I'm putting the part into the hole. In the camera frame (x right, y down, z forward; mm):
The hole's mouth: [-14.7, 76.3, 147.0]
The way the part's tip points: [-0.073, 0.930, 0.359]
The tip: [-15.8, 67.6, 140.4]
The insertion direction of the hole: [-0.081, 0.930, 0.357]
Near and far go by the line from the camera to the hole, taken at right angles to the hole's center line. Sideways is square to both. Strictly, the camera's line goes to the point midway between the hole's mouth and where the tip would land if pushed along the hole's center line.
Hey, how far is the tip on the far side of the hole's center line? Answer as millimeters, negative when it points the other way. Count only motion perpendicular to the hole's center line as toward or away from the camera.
-3
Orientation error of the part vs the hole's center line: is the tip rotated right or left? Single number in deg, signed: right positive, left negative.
0
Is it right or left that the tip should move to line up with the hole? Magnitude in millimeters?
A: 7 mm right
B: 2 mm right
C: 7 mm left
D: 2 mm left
B
